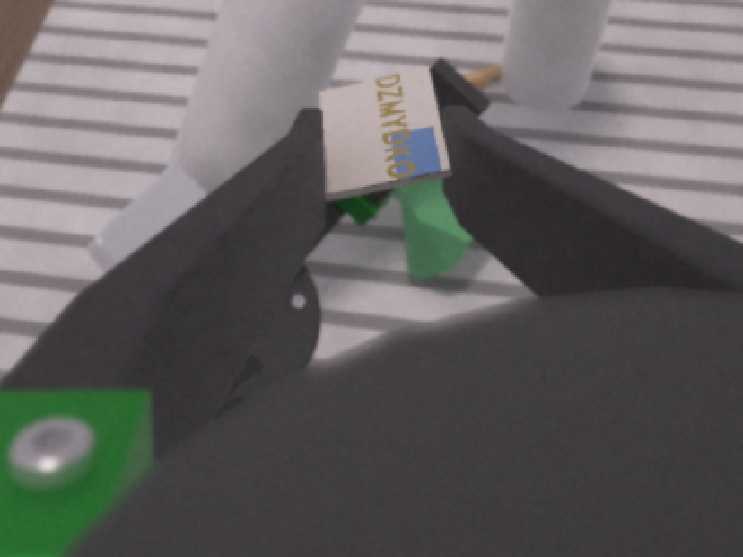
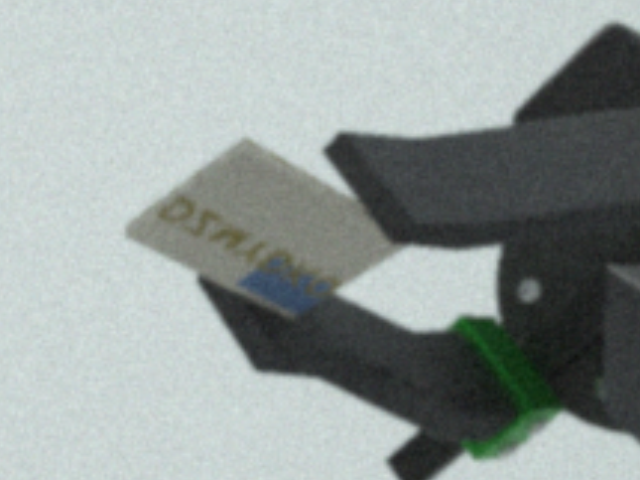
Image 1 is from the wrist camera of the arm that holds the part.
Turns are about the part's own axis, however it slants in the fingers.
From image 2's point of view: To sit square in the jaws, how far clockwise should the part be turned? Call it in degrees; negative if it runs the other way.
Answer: -14
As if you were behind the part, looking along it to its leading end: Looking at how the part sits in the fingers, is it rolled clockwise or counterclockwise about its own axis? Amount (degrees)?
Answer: Counterclockwise, 14 degrees
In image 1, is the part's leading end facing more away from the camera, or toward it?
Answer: Away
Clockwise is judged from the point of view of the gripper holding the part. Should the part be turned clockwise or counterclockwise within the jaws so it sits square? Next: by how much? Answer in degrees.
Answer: Clockwise, 14 degrees
